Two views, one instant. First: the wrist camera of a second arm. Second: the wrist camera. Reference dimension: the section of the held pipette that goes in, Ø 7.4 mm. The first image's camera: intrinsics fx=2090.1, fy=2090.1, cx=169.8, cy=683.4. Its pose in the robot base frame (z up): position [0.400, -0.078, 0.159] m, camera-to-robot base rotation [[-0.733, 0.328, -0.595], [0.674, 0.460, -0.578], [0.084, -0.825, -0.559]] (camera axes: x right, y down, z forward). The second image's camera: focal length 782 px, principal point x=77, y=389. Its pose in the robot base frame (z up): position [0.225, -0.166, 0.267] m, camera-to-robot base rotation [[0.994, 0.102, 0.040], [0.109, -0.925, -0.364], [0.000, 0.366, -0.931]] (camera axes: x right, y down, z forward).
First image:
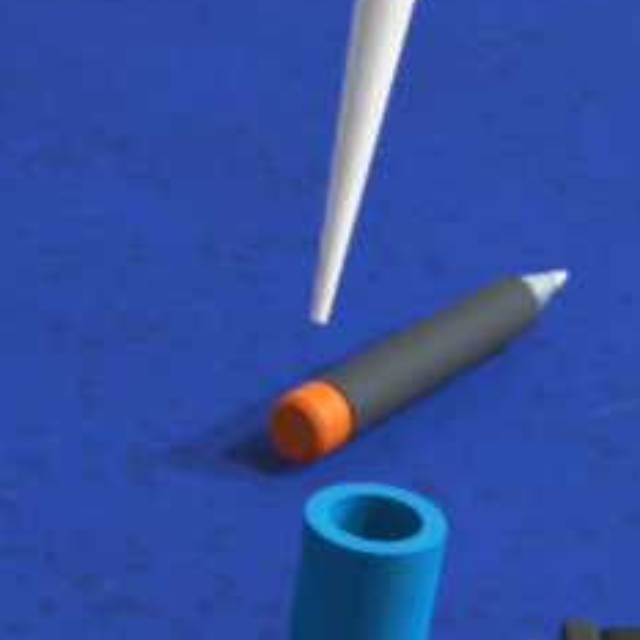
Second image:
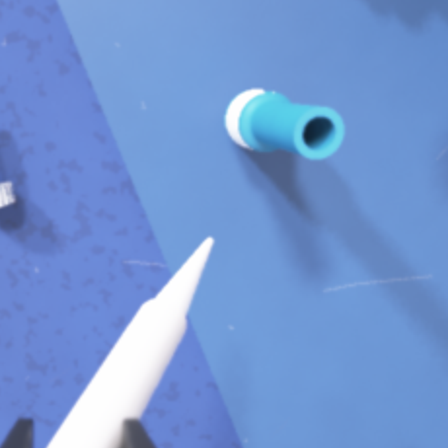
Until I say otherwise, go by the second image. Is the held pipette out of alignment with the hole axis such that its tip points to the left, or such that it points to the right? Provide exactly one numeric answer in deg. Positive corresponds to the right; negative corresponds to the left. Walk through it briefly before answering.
Tip at x=209, y=241
50 mm back along its center line: x=160, y=325
If it were straight, that would be at x=252, y=293
The difference has a component of 87.9 px to the left
At about 5.38 px/mm, that's 87.9 / 5.38 = 16.3 mm
Its back end leans asin(16.3 / 50) = 19° that way, so its tip points to the right
Answer: 19

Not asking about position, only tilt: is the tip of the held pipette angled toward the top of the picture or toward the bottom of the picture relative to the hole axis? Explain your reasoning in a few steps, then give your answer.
Tip at x=209, y=241
50 mm back along its center line: x=160, y=325
If it were straight, that would be at x=252, y=293
The difference has a component of 36.3 px toward the bottom of the picture
At about 5.22 px/mm, that's 36.3 / 5.22 = 7.0 mm
Its back end leans asin(7.0 / 50) = 8° that way, so its tip points toward the top of the picture
Answer: Up

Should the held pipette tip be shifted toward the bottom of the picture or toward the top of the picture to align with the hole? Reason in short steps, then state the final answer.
Tip at x=209, y=241, hole at x=318, y=133
Gap along the axis ≈ 1.5 mm
Pushed straight in, it lands at x=208, y=240
Its miss has a component of 107.3 px toward the bottom of the picture
Scale that way ≈ 4.33 px/mm
Offset = 107.3 / 4.33 = 24.8 mm
Answer: Up
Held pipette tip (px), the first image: x=317, y=320
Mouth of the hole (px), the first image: x=375, y=517
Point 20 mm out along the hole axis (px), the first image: x=412, y=288
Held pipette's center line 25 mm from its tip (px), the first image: x=374, y=49
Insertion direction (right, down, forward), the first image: [-0.08, 0.83, 0.56]
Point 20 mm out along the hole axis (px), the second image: x=346, y=139
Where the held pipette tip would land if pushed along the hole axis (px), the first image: x=315, y=335

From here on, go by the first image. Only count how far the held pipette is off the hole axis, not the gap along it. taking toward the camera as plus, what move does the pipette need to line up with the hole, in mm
+33.7 mm

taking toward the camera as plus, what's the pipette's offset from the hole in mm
-33.7 mm

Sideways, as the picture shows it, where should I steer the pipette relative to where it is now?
Further right

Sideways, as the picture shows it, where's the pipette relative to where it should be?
Too far left
